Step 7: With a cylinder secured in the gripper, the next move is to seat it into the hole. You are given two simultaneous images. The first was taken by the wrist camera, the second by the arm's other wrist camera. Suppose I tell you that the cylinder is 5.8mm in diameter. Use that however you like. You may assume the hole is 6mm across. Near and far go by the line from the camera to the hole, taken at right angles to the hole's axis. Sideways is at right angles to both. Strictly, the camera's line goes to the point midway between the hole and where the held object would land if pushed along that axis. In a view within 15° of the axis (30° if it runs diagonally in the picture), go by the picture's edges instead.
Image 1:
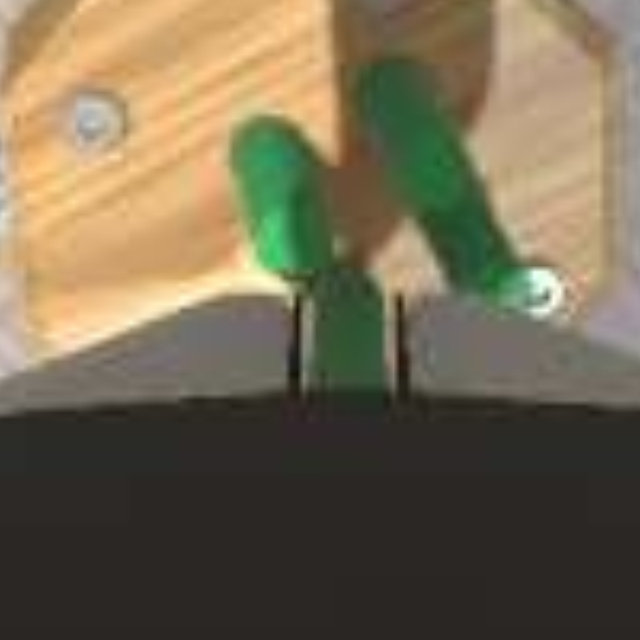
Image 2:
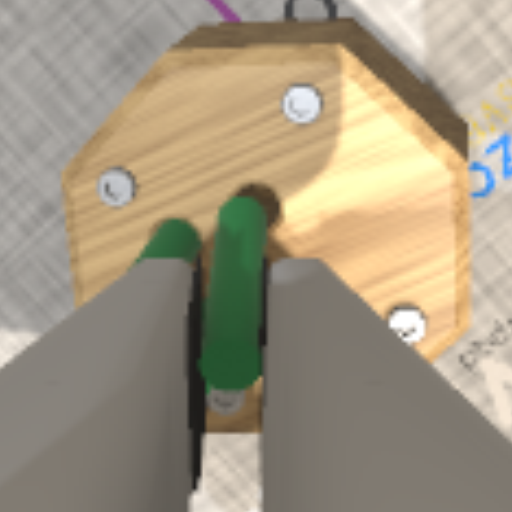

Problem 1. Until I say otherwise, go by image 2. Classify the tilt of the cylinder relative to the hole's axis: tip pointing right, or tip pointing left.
Left
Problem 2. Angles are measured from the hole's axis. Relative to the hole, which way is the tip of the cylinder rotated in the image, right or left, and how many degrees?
Left, 9 degrees
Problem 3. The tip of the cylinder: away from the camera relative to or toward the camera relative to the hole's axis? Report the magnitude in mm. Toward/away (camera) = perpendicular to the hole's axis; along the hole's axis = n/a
0 mm
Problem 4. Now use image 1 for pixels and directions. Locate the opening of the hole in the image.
(331, 268)
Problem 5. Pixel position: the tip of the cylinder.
(348, 304)
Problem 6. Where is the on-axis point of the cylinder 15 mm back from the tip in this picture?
(348, 367)
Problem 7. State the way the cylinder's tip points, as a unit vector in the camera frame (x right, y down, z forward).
[0.00, -0.21, 0.98]
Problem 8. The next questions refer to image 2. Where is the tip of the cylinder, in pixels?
(241, 219)
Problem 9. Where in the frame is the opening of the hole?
(255, 209)
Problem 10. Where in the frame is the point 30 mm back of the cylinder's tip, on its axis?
(232, 343)
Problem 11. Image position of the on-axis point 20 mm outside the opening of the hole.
(227, 262)
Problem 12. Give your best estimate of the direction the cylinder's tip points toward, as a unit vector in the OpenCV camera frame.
[-0.01, -0.43, 0.90]
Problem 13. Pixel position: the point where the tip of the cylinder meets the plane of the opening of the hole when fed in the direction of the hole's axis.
(249, 204)
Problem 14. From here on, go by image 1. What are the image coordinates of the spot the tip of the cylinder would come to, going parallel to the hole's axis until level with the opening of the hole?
(339, 275)
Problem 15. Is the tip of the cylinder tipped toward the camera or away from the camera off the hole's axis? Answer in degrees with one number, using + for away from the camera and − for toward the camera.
8
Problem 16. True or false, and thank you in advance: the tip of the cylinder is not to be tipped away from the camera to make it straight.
True
